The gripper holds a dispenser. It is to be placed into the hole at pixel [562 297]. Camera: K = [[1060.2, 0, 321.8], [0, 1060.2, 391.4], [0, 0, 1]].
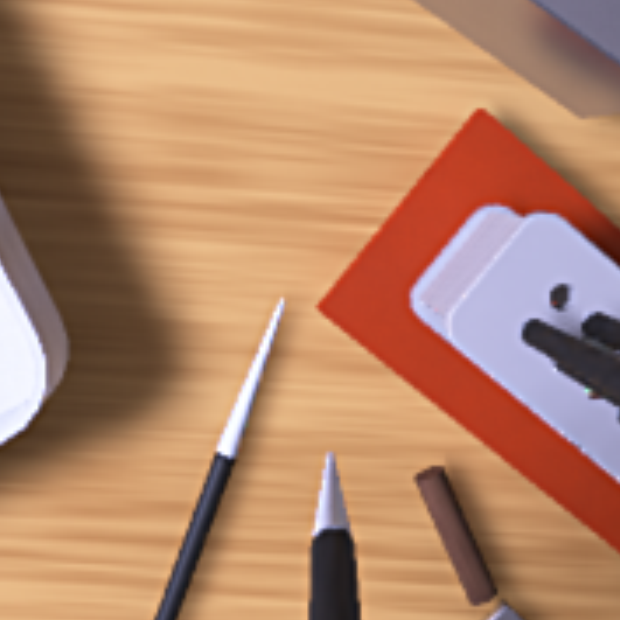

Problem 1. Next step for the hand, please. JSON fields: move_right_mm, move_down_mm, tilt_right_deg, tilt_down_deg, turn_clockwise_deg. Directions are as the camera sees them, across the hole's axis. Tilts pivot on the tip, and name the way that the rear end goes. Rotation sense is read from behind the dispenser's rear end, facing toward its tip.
{"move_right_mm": 53.1, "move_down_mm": -21.3, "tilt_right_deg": 5, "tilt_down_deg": 0, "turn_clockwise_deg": 0}
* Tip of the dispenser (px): x=330, y=455
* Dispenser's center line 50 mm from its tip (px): x=333, y=564
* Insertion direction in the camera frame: [-0.08, -0.21, 0.97]
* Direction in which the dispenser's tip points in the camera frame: [0.00, -0.22, 0.98]
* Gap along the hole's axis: 43.6 mm
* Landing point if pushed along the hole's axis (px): x=312, y=400
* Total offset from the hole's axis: 57.2 mm
